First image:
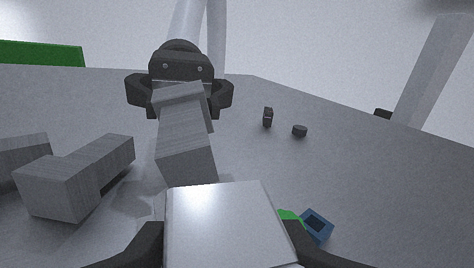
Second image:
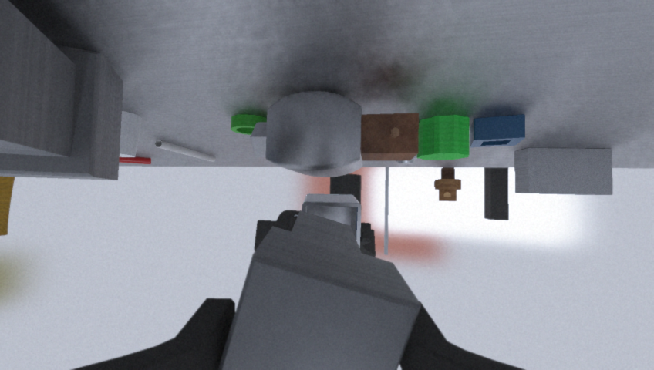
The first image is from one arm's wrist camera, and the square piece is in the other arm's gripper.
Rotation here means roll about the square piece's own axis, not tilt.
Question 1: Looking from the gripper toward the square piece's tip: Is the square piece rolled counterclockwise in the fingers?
no
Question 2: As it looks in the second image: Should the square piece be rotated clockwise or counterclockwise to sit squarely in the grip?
counterclockwise
